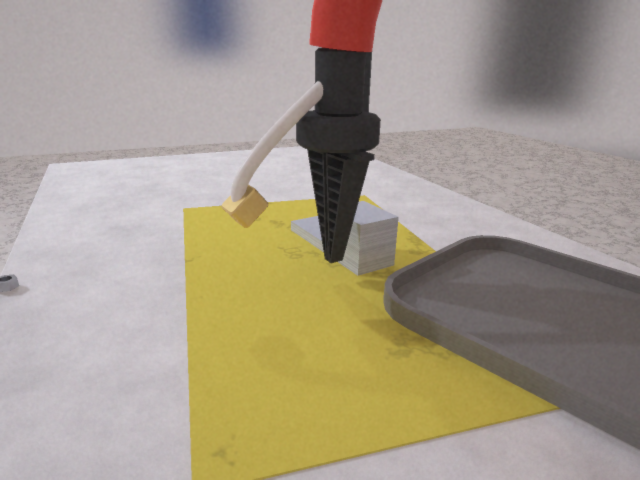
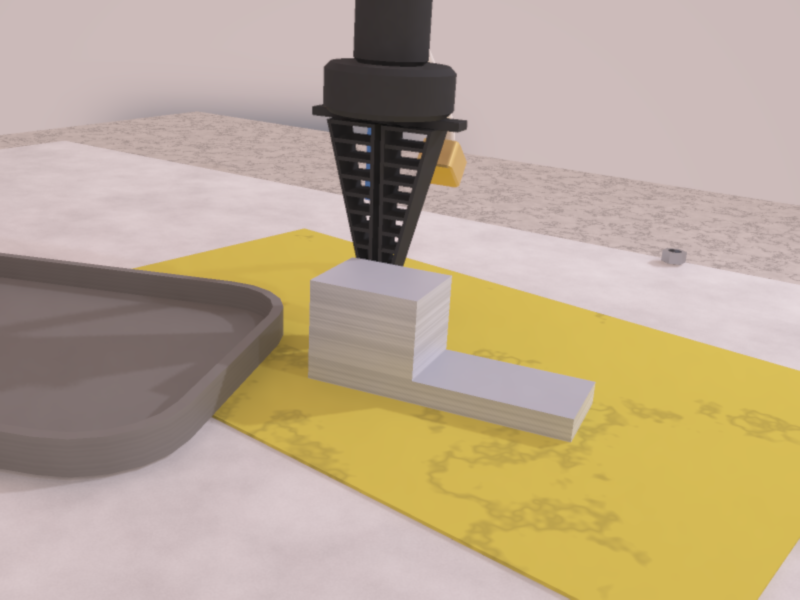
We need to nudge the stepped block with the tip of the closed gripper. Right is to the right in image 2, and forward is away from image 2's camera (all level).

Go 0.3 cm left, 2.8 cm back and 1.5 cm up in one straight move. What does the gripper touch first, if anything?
The stepped block
